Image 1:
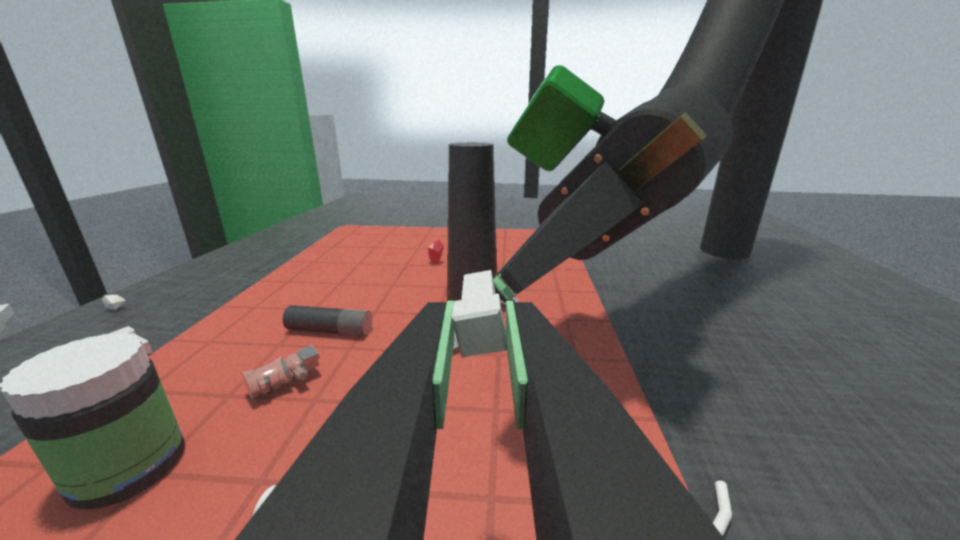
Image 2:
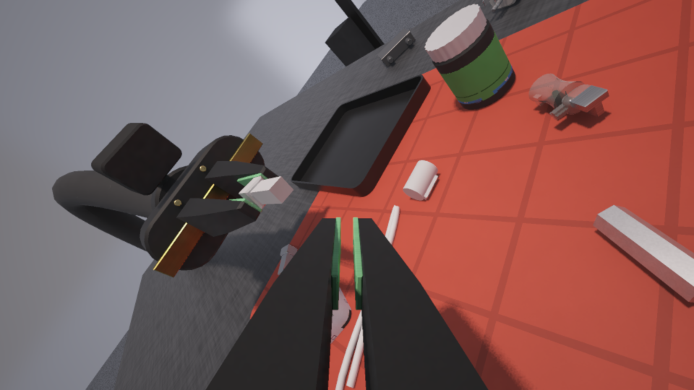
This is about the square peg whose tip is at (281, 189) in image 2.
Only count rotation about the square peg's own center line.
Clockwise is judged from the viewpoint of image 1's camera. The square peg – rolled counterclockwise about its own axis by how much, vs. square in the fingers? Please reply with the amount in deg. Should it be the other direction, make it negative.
11

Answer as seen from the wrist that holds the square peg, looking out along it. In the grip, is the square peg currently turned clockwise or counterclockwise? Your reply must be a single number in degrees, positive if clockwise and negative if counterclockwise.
-11

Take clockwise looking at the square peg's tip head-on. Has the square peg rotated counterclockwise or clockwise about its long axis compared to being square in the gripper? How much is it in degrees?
clockwise, 11°
